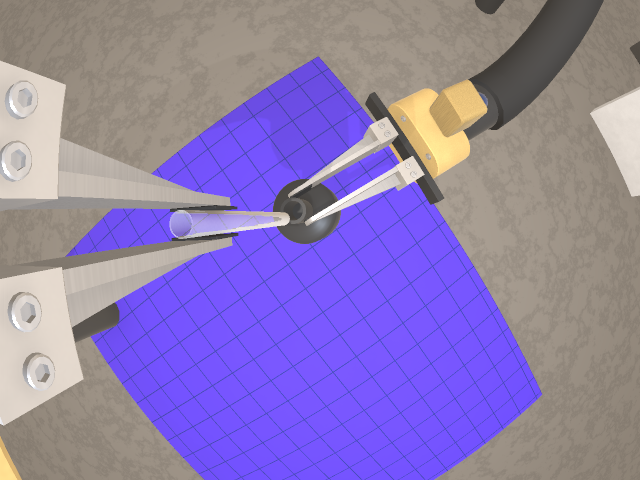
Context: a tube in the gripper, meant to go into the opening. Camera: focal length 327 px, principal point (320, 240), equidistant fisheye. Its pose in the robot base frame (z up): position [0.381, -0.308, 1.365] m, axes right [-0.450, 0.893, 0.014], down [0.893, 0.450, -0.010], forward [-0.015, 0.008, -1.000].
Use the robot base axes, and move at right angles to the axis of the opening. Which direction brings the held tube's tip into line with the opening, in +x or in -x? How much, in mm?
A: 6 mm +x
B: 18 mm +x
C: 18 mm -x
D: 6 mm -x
D
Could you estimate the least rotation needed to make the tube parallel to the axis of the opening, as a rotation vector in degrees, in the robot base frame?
[0, 0, 0]
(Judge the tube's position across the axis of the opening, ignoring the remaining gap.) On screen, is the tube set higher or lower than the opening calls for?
lower
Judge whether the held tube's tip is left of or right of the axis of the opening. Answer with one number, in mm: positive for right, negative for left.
-3
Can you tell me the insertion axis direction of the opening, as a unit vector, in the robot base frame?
[-0.14, 0.09, -0.99]
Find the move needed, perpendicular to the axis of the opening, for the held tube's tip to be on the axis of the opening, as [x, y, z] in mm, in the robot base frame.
[-6.2, 0.0, 0.9]
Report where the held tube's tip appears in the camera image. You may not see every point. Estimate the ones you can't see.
(283, 218)
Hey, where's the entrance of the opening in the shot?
(293, 210)
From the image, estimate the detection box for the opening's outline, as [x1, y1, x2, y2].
[283, 200, 302, 220]
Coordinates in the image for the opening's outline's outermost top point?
(293, 200)
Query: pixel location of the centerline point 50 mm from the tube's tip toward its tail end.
(259, 220)
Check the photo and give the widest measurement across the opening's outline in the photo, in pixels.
20 px
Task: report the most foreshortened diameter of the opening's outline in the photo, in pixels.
19 px
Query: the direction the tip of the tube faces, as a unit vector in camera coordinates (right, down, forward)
[0.14, -0.07, 0.99]
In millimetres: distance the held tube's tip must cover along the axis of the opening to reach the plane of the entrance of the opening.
Can't tell exactly when looking along the axis: roughly 7 to 31 mm. A side view would settle it.
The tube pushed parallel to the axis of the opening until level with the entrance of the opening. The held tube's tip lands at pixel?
(289, 218)
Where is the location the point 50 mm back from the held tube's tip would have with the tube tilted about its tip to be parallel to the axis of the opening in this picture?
(259, 220)
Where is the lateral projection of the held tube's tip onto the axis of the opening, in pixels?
(287, 210)
